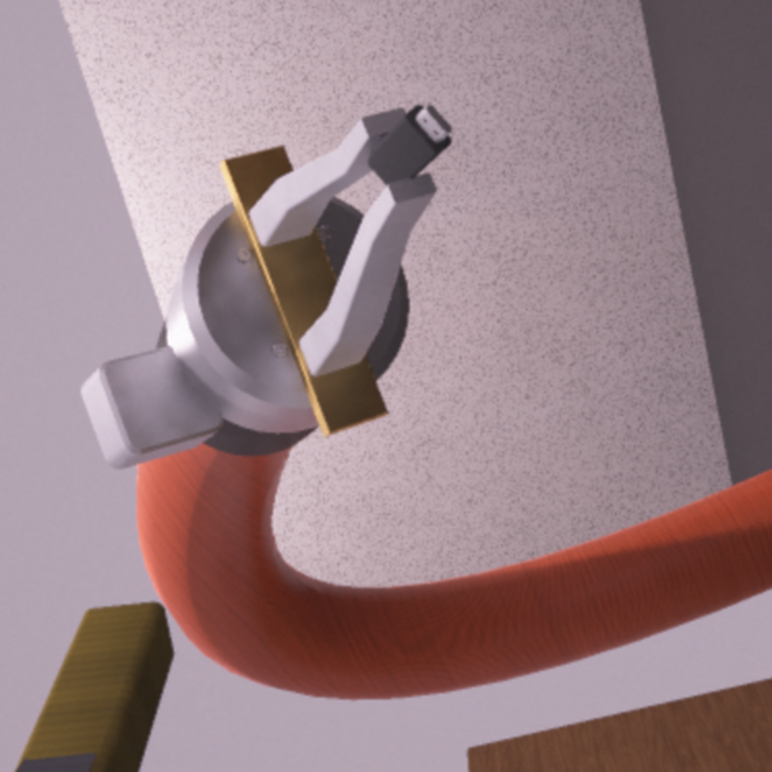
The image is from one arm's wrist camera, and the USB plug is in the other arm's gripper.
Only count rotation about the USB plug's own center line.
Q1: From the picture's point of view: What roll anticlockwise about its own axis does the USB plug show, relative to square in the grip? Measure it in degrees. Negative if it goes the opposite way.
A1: 24
